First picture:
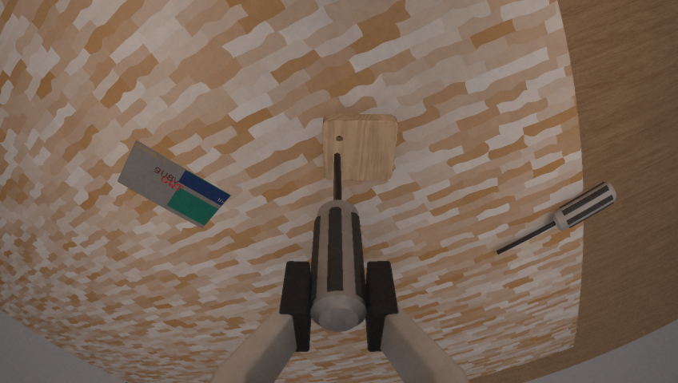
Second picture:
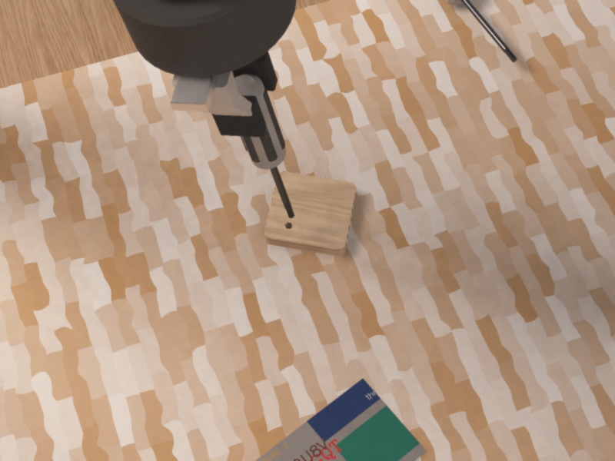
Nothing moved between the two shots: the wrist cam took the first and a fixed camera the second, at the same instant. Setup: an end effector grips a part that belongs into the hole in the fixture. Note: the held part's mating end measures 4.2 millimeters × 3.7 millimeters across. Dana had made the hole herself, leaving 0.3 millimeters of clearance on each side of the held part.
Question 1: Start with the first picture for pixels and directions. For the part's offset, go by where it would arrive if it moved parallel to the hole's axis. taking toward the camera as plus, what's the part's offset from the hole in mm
-1.8 mm
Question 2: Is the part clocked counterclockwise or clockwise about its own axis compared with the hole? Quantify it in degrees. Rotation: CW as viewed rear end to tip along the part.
Unclear from this view: probably between 27° clockwise and 8° counterclockwise. A closer look or another angle would help.
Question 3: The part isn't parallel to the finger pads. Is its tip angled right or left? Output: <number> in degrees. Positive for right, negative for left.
0
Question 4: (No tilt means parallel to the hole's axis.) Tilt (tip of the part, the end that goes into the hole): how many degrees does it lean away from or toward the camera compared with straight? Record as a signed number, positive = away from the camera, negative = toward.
12°
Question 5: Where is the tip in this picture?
(337, 155)
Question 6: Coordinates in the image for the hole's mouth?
(339, 138)
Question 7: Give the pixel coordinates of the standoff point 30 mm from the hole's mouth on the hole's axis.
(339, 168)
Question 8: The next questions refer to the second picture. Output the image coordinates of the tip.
(291, 215)
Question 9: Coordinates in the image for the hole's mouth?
(288, 225)
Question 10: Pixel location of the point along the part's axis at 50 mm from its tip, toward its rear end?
(273, 168)
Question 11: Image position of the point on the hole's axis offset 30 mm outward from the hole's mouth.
(288, 200)
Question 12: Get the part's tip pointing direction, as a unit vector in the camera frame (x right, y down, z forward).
[0.18, 0.50, 0.85]
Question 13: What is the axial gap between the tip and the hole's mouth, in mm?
15.1 mm
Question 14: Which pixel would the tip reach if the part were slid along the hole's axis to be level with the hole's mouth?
(291, 227)
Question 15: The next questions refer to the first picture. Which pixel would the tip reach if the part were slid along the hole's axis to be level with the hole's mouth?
(337, 141)
